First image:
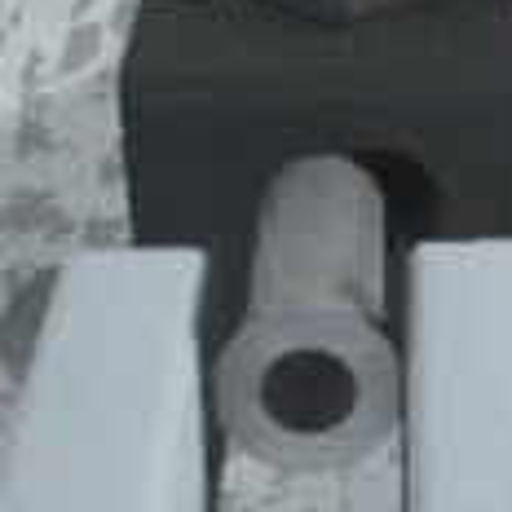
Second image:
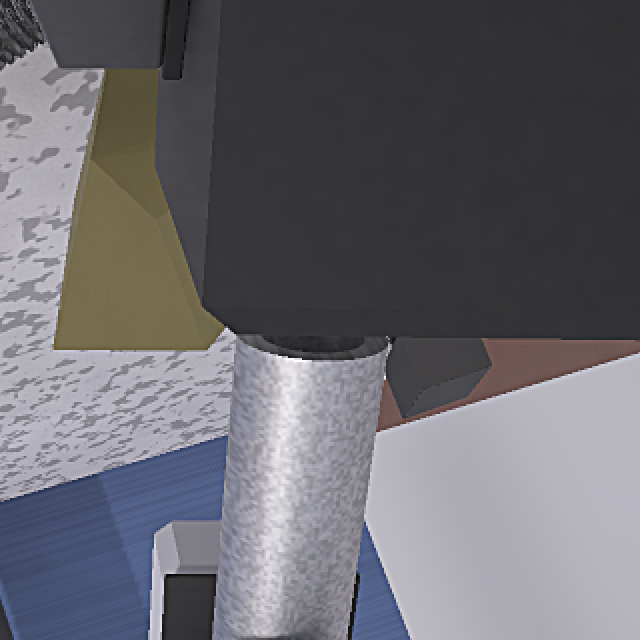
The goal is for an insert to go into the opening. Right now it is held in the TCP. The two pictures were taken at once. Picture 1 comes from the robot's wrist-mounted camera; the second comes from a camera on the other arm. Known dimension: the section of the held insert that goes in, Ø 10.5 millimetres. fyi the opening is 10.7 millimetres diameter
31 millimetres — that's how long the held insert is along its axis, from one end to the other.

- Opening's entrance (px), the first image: [378, 207]
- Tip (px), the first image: [322, 211]
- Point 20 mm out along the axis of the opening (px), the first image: [376, 310]
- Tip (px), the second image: [312, 335]
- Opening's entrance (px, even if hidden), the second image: [372, 274]
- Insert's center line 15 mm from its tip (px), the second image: [290, 528]
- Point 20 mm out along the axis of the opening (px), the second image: [336, 551]
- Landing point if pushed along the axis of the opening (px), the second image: [321, 254]
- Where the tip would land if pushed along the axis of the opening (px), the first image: [324, 184]

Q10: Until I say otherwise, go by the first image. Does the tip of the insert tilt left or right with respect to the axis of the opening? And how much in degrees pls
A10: 0°

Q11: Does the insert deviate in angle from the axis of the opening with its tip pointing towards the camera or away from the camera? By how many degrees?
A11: 0°

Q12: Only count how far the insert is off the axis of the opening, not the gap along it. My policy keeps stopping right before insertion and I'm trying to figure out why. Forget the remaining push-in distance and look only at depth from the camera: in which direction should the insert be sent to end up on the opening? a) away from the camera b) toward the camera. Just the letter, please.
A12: a

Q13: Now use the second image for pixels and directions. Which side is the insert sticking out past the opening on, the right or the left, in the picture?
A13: left

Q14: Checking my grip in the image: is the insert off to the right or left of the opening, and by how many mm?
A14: Left, 3.5 mm

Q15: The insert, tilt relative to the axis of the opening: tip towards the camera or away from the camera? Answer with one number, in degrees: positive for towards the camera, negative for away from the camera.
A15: 0
